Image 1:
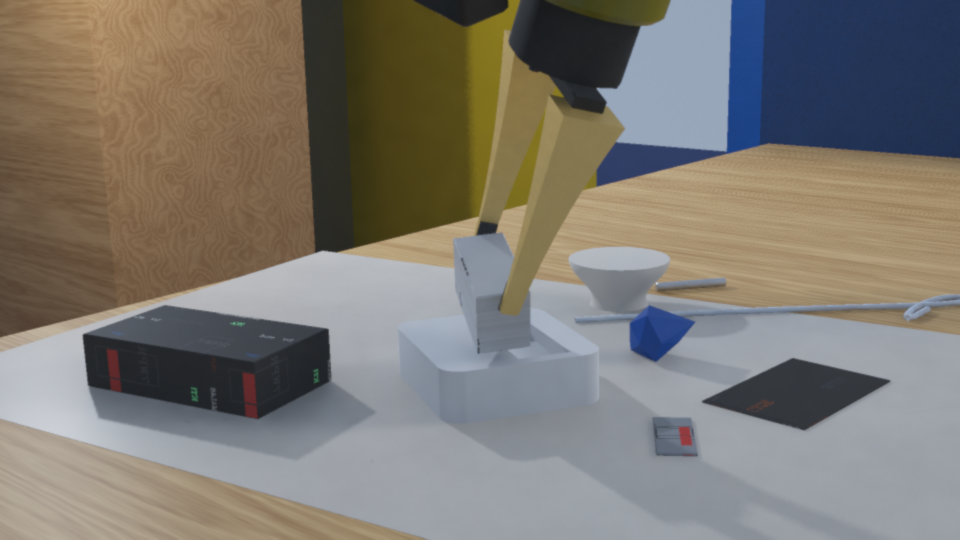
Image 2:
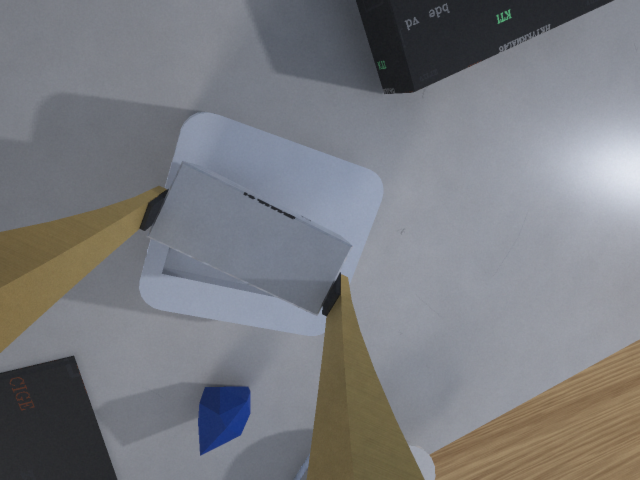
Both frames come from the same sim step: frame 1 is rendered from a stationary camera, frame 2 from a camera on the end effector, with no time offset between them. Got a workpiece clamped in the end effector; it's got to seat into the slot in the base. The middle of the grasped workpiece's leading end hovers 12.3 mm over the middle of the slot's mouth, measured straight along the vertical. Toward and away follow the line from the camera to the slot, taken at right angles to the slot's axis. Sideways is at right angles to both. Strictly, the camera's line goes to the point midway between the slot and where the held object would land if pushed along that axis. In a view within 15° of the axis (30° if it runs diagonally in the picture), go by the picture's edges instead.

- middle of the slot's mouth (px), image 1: (521, 338)
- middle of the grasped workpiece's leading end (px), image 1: (491, 318)
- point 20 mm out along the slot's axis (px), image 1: (521, 299)
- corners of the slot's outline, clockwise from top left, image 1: (476, 325), (524, 319), (570, 351), (518, 358)
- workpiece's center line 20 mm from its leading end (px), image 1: (490, 283)
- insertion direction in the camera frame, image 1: [0.02, 0.97, 0.24]
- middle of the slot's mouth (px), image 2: (243, 259)
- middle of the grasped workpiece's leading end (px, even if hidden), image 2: (258, 231)
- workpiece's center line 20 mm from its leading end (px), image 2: (254, 237)
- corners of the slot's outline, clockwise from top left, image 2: (179, 210), (318, 247), (298, 302), (161, 273)
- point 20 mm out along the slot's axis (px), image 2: (251, 277)
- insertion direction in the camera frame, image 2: [-0.30, -0.29, 0.91]
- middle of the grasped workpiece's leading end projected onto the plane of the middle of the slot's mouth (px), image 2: (253, 223)
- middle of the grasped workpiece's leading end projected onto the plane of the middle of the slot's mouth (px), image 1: (491, 342)

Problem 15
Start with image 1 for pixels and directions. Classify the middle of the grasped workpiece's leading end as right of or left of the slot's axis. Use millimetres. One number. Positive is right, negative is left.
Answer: -14.7

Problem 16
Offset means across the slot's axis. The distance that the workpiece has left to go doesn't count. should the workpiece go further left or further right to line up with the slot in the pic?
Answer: further right

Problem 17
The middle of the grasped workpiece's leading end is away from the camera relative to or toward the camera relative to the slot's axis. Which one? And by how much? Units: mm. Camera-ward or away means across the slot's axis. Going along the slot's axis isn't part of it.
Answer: 6.6 mm toward

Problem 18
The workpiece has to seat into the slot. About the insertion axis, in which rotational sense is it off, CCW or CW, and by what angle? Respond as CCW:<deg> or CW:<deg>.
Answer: CW:9

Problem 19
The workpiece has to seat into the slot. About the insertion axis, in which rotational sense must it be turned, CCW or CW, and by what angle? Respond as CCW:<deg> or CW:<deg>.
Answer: CCW:9

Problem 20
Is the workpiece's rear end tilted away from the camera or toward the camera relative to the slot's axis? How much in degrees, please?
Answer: 16° toward

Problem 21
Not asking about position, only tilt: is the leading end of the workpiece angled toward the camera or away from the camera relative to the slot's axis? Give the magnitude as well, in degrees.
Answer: 16° away

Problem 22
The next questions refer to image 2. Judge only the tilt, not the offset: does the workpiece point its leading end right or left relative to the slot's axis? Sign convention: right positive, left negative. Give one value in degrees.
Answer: 7

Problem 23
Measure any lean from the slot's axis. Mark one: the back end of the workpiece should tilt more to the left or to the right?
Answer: right

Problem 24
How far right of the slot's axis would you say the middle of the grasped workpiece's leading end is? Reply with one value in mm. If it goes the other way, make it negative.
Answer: 10.0
